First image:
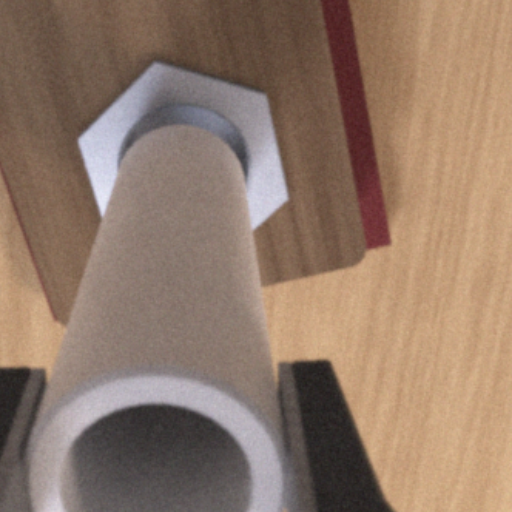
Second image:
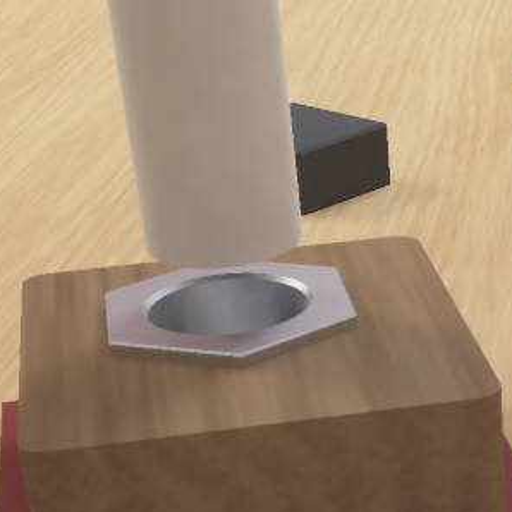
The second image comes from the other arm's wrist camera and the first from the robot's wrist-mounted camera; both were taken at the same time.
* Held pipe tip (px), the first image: [180, 189]
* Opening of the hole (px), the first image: [184, 170]
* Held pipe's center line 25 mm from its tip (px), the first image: [178, 224]
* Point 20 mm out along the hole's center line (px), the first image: [182, 197]
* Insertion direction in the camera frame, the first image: [-0.03, -0.43, 0.90]
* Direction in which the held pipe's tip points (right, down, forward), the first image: [-0.03, -0.40, 0.92]
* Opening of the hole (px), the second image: [227, 302]
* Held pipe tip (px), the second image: [224, 238]
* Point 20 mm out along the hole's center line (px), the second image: [215, 197]
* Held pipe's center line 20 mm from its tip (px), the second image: [210, 130]
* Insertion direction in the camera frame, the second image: [0.04, 0.85, 0.52]
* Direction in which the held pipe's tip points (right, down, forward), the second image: [0.04, 0.83, 0.55]
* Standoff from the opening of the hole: 12.0 mm
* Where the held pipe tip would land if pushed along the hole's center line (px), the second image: [231, 301]
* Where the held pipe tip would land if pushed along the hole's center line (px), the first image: [182, 173]

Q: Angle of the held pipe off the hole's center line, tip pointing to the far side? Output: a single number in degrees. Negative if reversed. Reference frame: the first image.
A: 2.1

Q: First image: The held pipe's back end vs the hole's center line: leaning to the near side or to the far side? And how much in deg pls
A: 2.1° to the near side

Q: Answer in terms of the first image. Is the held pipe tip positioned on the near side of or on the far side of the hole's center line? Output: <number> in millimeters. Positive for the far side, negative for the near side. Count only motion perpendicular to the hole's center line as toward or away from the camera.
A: 0.8

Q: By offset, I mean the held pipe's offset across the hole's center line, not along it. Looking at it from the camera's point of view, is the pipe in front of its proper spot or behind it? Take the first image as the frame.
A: behind

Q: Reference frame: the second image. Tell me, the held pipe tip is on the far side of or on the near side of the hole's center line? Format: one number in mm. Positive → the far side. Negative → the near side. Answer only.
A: 0.6
